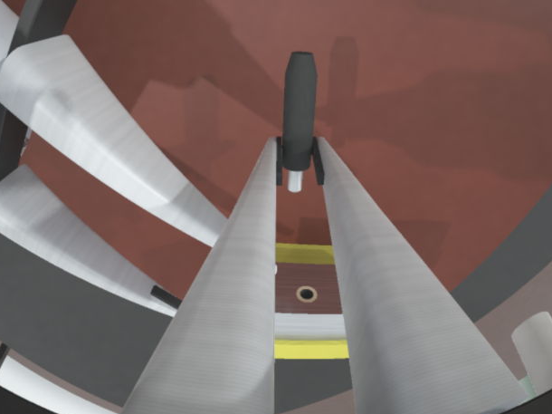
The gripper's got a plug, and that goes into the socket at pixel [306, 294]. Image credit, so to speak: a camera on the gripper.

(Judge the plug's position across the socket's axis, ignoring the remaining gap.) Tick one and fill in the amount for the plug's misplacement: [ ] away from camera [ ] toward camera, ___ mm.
Away from camera, 15 mm
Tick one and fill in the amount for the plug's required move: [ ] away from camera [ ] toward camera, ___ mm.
Toward camera, 15 mm
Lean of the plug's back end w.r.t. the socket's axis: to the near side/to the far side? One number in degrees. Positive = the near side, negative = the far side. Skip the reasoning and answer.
-2
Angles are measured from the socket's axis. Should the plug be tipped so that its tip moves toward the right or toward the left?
Its tip should move toward the left.
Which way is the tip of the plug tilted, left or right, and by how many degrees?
Right, 4 degrees
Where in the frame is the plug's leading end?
x=294, y=189
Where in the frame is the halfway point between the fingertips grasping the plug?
x=296, y=141
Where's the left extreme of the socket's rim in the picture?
x=299, y=292
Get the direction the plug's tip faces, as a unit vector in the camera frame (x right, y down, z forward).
[-0.03, 0.93, 0.38]
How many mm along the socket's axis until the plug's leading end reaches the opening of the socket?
42 mm
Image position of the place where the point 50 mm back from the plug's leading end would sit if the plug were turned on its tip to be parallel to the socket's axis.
x=311, y=58
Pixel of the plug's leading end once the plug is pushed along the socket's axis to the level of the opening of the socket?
x=283, y=263
